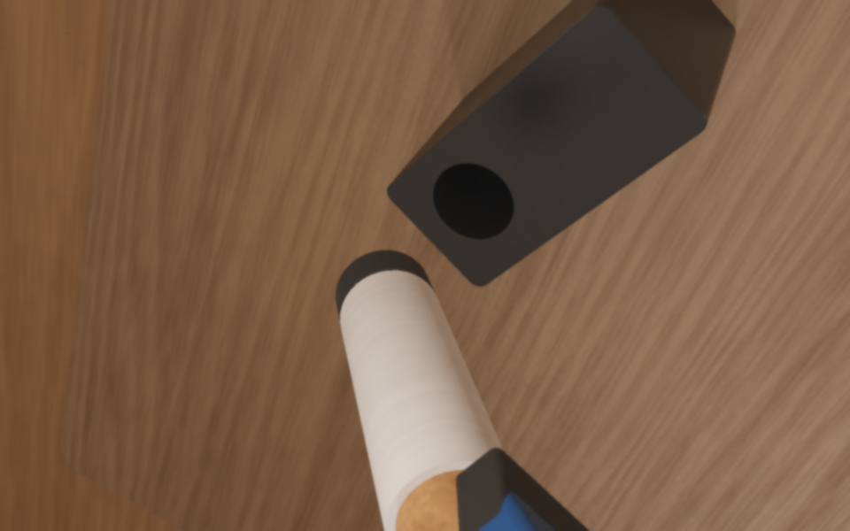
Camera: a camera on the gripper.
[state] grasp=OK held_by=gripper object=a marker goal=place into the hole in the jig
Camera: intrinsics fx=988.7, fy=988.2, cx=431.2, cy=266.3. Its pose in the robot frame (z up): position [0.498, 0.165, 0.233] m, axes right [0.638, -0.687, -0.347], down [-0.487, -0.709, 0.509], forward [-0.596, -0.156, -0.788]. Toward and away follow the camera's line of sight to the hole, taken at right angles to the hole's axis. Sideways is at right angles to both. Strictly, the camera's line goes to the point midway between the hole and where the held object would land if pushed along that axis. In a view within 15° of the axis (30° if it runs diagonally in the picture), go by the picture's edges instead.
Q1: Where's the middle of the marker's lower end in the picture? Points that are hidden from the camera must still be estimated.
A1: [382, 291]
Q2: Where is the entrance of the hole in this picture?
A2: [472, 201]
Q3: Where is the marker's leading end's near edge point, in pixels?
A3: [400, 255]
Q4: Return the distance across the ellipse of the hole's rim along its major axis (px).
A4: 85
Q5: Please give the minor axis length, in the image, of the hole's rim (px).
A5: 71
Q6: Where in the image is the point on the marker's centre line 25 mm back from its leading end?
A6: [403, 358]
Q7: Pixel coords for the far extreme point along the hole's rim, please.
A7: [452, 230]
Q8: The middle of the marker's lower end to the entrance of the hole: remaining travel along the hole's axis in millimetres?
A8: 44.0 mm
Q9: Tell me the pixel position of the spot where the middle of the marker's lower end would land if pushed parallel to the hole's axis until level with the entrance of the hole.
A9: [460, 184]
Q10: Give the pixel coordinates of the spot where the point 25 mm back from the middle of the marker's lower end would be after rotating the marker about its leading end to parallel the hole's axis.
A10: [322, 373]
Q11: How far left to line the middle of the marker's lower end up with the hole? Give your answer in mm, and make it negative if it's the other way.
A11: -4.3
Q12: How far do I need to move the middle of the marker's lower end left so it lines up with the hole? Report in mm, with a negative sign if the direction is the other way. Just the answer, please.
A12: -4.3
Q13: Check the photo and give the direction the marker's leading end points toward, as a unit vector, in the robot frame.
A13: [-0.46, 0.27, -0.85]
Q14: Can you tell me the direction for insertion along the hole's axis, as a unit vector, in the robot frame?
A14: [0.00, 0.00, -1.00]
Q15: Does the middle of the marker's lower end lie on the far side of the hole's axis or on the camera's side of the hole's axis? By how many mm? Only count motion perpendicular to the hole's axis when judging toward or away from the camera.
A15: 1.8 mm to the camera's side
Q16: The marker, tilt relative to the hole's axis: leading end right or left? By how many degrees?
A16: 21° left
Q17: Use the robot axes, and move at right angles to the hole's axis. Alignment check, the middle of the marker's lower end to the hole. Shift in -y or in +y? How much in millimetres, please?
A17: 4.6 mm -y
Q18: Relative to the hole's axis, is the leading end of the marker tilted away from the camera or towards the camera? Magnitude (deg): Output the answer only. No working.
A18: 24° away
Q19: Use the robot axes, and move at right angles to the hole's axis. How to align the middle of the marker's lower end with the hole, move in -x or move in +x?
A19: -x
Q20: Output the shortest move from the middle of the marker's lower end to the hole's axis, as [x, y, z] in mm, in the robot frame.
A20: [-0.8, -4.6, 0.0]
